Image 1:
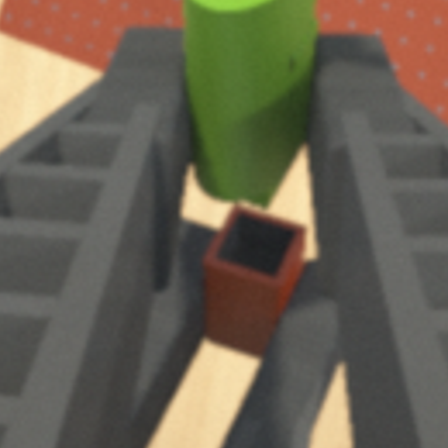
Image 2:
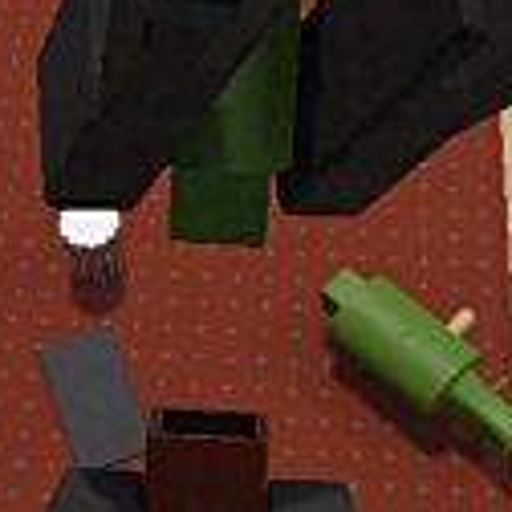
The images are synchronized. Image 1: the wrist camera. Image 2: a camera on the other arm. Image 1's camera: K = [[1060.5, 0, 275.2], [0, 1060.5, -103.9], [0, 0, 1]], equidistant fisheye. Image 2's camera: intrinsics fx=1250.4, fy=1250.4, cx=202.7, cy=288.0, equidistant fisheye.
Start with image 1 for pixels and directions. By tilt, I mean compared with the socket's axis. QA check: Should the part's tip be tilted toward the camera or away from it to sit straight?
The tip should be tilted 3° toward the camera.
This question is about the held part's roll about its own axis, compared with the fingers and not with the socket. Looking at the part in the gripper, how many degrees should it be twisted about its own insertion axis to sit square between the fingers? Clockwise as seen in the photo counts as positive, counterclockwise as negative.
-23°
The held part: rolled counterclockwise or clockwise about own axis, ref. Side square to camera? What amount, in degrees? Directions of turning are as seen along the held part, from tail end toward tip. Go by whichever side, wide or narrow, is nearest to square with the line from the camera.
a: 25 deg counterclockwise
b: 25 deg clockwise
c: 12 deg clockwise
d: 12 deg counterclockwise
b
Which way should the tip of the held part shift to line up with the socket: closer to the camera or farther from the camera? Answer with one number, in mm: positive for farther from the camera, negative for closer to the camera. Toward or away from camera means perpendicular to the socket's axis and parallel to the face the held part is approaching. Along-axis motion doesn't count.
+3.8
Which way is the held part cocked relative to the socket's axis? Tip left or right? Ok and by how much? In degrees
Right, 1 deg
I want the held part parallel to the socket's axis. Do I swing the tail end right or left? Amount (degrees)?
Right, 1 deg
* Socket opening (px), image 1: [256, 244]
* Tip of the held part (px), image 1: [250, 176]
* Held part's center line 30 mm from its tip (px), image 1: [251, 32]
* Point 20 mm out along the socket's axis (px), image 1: [259, 165]
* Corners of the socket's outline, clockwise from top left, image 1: [238, 210], [298, 229], [276, 278], [213, 258]
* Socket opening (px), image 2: [208, 423]
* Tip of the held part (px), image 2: [219, 237]
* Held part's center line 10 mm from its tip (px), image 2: [224, 145]
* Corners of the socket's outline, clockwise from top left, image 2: [163, 409], [255, 414], [257, 438], [158, 432]
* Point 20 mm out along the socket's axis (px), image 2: [218, 249]
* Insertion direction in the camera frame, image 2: [-0.05, 0.99, 0.15]
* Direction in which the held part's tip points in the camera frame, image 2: [-0.06, 0.98, 0.20]
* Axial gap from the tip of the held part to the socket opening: 21.8 mm
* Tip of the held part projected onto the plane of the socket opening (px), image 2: [208, 432]
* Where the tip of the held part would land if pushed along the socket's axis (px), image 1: [248, 262]
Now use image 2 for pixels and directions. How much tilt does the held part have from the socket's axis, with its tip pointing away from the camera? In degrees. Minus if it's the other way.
+3
